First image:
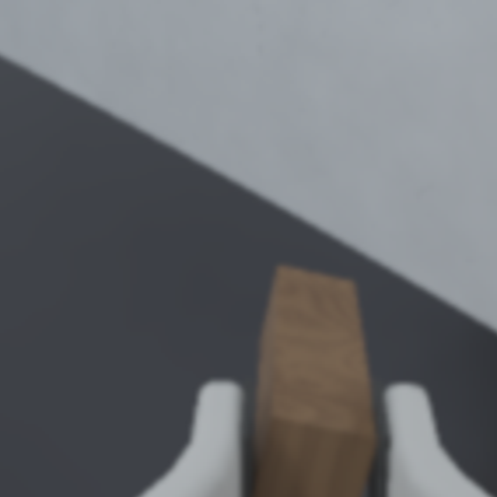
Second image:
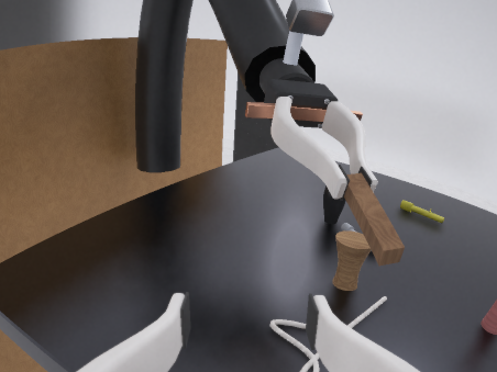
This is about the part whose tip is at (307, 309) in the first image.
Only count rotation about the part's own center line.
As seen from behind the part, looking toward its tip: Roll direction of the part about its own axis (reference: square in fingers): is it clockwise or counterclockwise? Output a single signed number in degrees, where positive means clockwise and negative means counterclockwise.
12
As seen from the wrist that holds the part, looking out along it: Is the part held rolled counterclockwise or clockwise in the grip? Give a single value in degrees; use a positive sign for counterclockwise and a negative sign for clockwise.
-12
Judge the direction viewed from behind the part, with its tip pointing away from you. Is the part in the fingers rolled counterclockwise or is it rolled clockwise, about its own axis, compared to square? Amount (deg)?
clockwise, 12°
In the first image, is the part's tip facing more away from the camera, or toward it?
away
